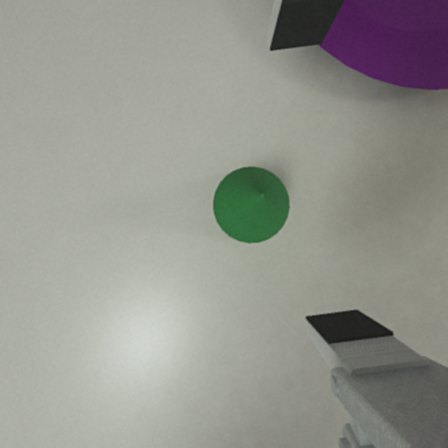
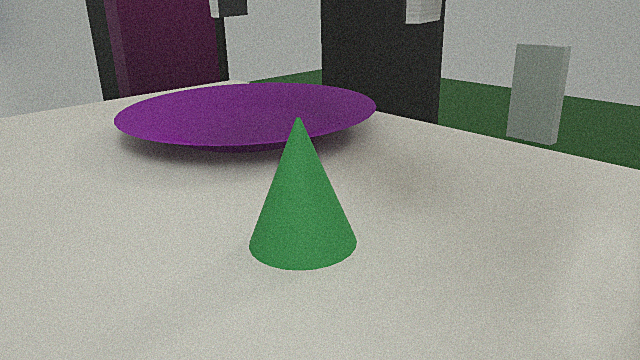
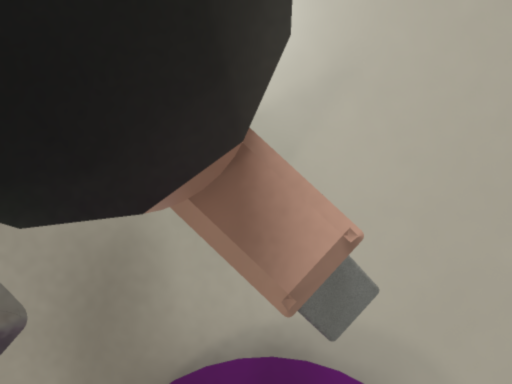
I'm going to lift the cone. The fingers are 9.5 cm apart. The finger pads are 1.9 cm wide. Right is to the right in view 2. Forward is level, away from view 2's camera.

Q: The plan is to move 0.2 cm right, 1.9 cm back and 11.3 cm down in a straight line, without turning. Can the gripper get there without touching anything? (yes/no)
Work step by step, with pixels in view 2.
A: Path of the gripper's tip: (313, 18) to (322, 266)
Height above the table: 10.3 cm to -1.0 cm
After 10.5 cm, a finger hits the table at (259, 217).
Answer: no
